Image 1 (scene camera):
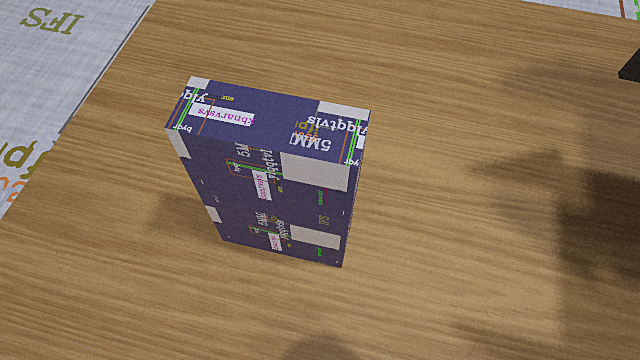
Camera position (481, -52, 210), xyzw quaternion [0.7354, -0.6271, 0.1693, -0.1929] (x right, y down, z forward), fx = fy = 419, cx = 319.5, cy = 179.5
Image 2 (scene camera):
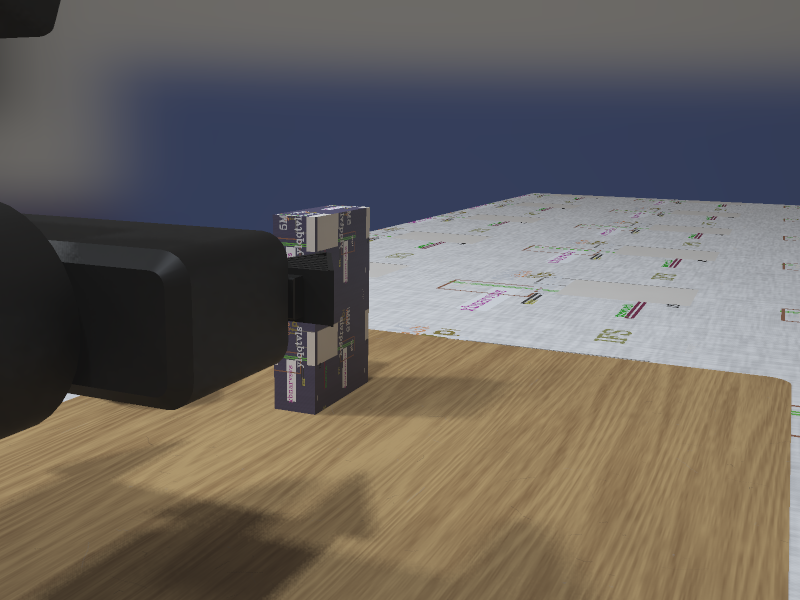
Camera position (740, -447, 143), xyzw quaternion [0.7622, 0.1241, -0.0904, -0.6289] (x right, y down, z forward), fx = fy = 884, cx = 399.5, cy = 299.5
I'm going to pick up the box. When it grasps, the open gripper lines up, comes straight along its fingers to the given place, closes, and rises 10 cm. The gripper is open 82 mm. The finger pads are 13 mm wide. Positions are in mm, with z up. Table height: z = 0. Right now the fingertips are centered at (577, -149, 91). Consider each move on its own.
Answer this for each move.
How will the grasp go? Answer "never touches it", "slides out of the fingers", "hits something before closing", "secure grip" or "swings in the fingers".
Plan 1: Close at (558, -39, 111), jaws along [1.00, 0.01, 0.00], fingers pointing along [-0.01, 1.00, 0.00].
never touches it
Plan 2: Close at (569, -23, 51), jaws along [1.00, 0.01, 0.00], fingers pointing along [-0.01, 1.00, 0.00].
secure grip
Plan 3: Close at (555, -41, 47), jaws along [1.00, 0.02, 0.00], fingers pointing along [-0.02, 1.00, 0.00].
secure grip
